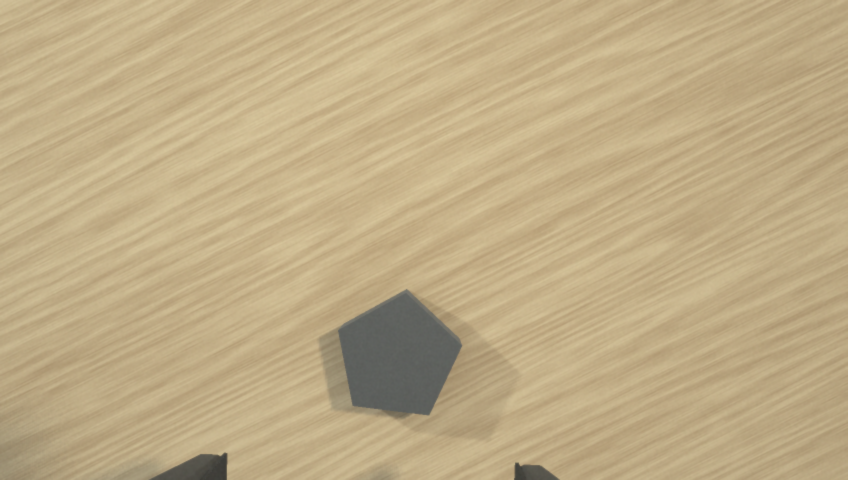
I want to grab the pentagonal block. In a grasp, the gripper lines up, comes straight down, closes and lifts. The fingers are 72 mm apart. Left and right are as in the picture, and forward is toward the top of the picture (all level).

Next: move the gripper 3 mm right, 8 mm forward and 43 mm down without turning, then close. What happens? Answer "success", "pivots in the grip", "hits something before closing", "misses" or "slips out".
success

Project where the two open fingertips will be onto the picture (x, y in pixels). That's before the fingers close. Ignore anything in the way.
(285, 387) and (500, 394)
